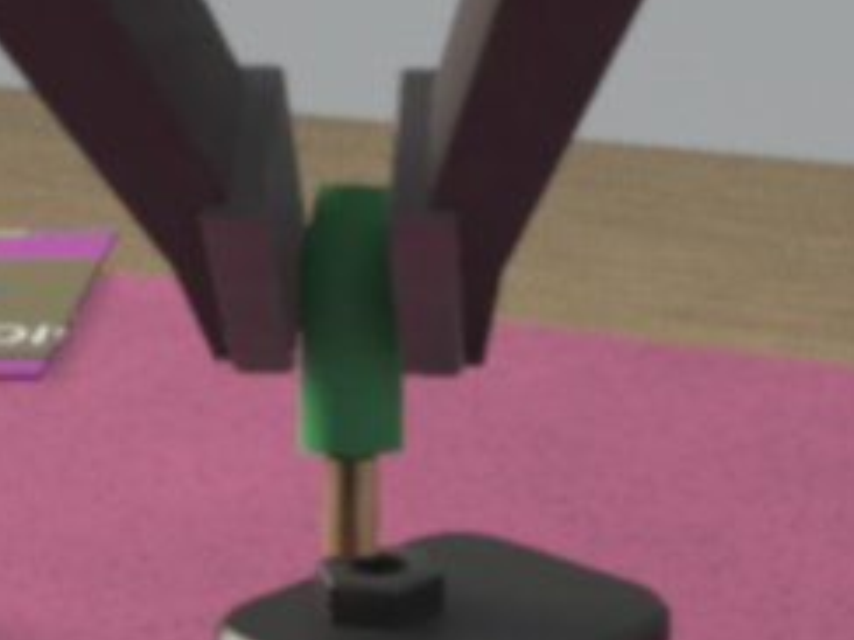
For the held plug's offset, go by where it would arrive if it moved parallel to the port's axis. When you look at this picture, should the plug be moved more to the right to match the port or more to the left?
right
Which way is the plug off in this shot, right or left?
It's off to the left.
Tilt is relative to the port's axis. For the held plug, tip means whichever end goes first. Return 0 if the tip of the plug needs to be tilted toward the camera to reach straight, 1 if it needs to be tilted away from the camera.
1
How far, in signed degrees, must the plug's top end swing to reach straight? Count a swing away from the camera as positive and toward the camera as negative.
-13°
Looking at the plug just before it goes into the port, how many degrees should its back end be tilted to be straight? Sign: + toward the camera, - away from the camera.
+13°
